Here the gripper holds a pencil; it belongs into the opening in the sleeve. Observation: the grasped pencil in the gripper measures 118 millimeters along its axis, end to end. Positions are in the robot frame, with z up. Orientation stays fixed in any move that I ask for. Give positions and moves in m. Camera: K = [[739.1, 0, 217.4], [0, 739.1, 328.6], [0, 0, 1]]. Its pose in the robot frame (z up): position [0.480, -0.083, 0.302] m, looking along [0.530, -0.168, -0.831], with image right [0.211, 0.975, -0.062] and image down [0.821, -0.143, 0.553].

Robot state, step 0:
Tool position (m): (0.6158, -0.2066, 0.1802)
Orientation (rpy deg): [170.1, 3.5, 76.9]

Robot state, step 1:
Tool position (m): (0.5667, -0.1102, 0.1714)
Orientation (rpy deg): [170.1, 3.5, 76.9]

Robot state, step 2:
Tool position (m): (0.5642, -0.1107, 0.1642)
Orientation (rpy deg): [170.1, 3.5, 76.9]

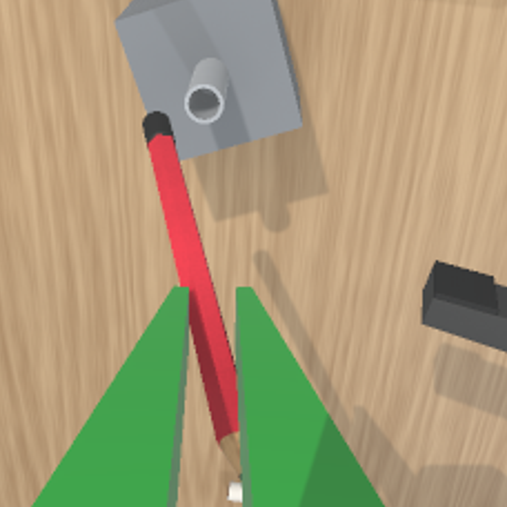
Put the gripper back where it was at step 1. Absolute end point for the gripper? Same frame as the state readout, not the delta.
(0.5667, -0.1102, 0.1714)
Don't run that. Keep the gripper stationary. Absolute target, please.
(0.5642, -0.1107, 0.1642)
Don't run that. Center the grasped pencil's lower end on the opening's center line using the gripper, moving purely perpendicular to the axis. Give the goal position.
(0.5668, -0.0986, 0.1642)
